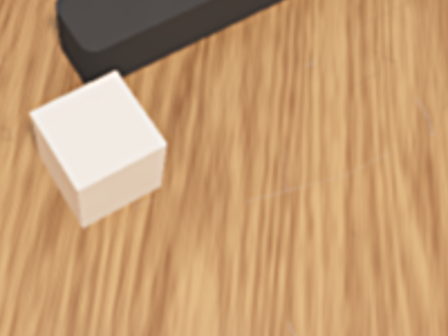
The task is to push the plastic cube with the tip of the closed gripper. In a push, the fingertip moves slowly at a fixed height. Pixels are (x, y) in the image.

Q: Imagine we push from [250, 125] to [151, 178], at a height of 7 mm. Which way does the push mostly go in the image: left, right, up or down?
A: left

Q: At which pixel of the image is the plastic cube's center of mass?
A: [98, 151]

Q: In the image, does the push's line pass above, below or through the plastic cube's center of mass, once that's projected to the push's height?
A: Below it

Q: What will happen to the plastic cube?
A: It slides, and turns clockwise by about 15° (seen from above).
